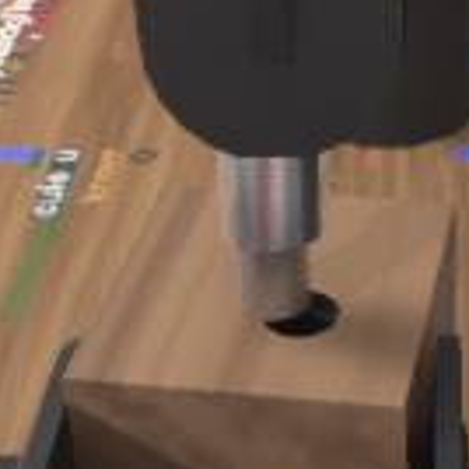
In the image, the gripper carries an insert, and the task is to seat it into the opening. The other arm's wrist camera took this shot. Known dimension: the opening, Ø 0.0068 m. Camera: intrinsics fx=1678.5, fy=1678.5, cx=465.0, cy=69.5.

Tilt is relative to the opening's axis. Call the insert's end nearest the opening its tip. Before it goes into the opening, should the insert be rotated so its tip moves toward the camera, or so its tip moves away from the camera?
It should be rotated so its tip moves away from the camera.
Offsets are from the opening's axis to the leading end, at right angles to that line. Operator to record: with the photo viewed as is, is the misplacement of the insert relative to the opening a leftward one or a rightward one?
Leftward
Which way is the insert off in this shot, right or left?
It's off to the left.
